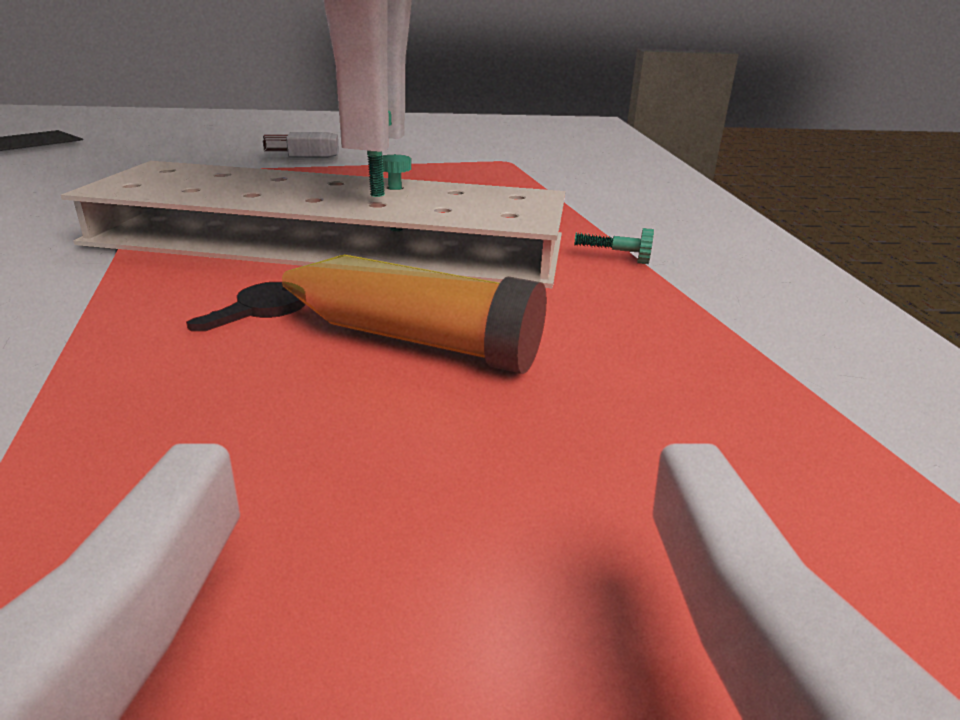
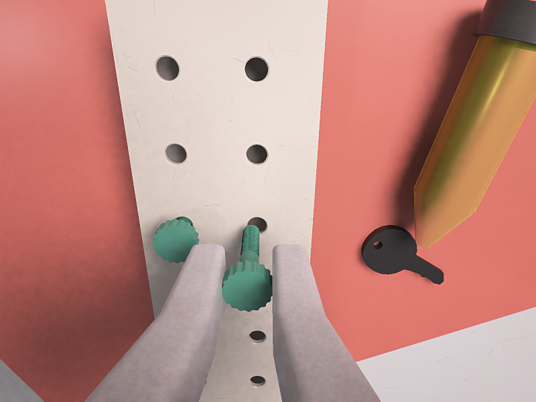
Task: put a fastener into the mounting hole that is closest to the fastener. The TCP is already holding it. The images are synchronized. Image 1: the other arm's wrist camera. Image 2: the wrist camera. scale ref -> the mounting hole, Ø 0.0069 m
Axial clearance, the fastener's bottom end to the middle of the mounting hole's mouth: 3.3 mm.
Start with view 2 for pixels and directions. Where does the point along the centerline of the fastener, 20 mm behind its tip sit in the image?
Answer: (248, 266)
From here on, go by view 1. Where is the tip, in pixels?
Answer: (377, 195)
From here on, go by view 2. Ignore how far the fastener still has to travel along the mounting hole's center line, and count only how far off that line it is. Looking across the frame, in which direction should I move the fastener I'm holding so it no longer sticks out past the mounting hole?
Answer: To the right.
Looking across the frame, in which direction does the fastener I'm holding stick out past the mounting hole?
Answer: To the left.
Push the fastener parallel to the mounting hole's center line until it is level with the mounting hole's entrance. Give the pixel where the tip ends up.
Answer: (251, 227)
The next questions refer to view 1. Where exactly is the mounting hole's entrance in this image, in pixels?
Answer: (377, 204)
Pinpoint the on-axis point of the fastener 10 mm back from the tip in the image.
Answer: (375, 169)
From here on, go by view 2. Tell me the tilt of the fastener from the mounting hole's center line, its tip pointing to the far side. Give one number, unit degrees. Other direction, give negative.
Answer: -1
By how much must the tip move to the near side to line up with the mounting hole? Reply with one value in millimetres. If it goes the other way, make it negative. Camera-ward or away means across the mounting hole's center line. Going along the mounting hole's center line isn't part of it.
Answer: 0
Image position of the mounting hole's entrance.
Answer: (256, 226)
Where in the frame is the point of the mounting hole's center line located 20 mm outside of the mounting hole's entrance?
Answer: (255, 258)
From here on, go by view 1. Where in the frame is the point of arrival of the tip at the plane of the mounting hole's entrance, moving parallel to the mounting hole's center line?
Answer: (378, 203)
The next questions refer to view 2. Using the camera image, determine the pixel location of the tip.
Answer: (251, 231)
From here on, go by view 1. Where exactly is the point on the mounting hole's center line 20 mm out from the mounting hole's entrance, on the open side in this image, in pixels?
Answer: (375, 153)
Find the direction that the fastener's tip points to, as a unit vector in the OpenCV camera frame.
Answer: [-0.01, 0.87, 0.50]
